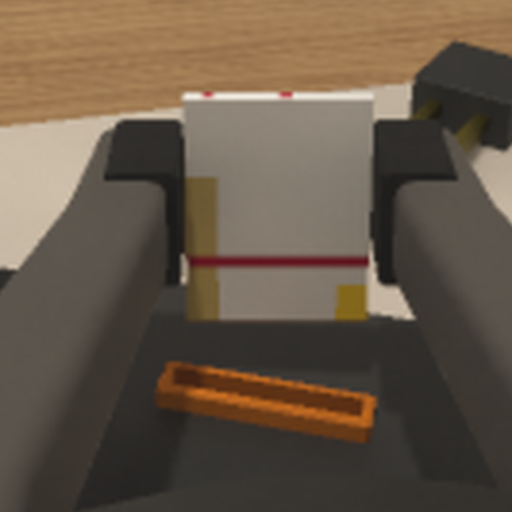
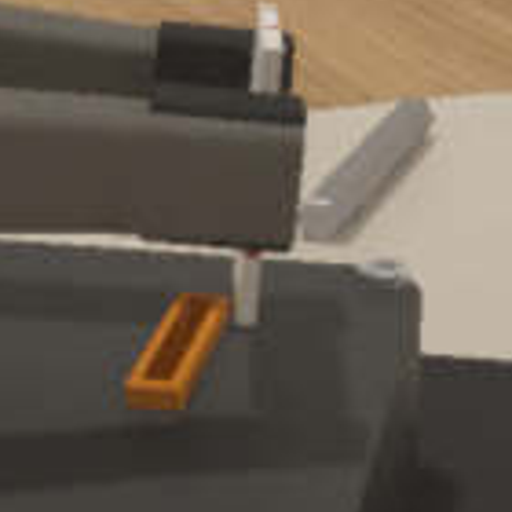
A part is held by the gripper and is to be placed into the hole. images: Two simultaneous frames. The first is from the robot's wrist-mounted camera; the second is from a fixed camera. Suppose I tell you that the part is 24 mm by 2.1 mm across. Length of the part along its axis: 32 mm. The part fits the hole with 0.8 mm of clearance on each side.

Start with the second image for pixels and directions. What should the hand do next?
Swing the part's tail end 5° left and 3° towards the camera, pivoting on its bottom. Roll it 12° clockwise, as seen from its tail end. Move the part 7.6 mm left and 1.1 mm away from the camera. Then slide it straight in.
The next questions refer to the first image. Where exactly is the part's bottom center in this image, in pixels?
(276, 317)
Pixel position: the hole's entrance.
(266, 391)
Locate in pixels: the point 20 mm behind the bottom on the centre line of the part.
(277, 181)
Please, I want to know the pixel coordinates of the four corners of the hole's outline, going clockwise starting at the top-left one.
(175, 366), (364, 399), (361, 417), (168, 383)
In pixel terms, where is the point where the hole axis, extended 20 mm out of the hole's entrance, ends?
(276, 262)
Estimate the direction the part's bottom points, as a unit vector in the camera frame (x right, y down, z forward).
[0.00, 0.94, 0.35]
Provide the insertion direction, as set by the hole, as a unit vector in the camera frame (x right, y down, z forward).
[-0.05, 0.90, 0.44]
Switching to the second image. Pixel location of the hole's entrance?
(179, 336)
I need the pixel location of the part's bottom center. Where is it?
(243, 290)
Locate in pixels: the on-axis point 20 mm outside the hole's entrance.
(178, 178)
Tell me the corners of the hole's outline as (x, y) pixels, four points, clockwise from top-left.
(187, 296), (216, 298), (171, 381), (139, 379)
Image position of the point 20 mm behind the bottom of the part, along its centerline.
(260, 127)
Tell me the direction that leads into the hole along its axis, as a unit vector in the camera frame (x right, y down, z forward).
[-0.02, 0.93, 0.37]
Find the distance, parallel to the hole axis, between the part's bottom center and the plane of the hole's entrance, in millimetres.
6.4 mm
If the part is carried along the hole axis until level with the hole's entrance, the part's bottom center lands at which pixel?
(243, 340)
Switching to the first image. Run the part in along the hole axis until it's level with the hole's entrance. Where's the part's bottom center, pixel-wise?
(273, 356)
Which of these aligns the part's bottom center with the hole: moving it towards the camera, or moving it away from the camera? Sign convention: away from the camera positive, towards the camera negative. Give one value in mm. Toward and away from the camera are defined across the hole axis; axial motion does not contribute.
-7.7
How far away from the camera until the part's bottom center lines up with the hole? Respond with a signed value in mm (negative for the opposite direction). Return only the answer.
-7.7
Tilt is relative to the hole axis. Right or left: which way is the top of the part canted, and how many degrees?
Left, 3 degrees
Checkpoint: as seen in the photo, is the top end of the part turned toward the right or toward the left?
left
